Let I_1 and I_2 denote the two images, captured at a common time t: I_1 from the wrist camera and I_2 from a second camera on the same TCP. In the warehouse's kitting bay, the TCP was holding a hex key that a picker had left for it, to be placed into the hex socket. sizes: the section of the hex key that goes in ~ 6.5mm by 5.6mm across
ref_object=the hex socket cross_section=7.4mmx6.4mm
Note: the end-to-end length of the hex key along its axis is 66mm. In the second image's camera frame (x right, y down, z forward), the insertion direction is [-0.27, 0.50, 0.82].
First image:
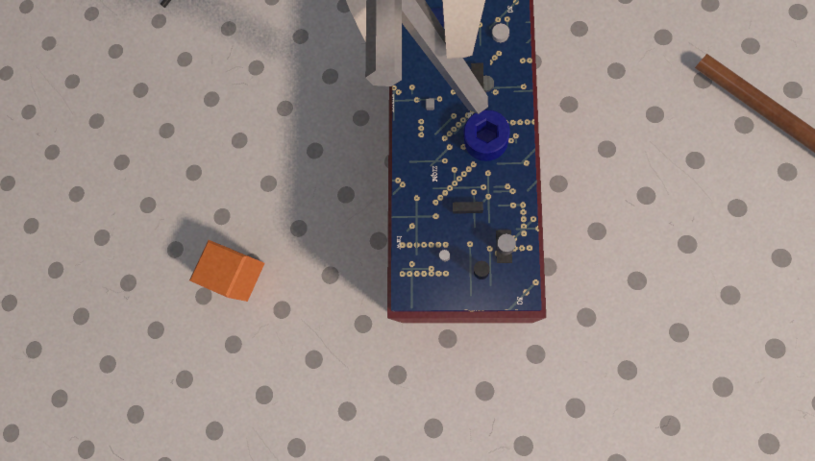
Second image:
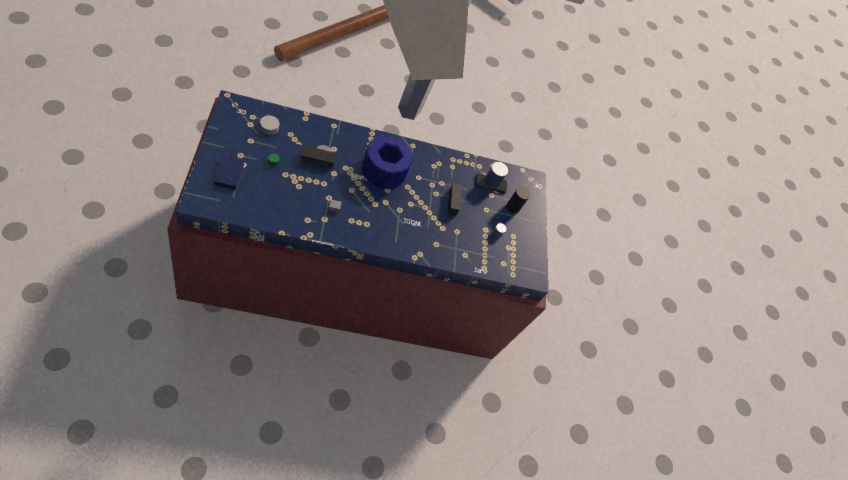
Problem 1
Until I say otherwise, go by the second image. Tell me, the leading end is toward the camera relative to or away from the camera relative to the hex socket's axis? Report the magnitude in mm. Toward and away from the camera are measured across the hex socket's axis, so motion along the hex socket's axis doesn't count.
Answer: toward, 2.7 mm
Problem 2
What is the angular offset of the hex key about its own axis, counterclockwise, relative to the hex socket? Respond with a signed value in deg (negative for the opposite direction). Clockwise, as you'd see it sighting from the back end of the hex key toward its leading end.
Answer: 0.8
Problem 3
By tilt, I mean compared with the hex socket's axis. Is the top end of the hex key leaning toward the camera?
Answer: Yes
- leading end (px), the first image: (478, 103)
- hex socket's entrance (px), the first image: (486, 130)
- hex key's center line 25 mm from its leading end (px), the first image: (449, 63)
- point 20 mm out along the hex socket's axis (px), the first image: (488, 106)
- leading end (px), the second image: (409, 110)
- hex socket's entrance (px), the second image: (390, 153)
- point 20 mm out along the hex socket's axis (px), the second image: (406, 109)
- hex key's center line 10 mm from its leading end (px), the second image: (416, 93)
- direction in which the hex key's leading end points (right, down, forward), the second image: [-0.20, 0.24, 0.95]
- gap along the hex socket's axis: 23.0 mm
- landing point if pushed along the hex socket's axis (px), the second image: (390, 160)
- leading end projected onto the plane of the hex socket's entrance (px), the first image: (477, 132)
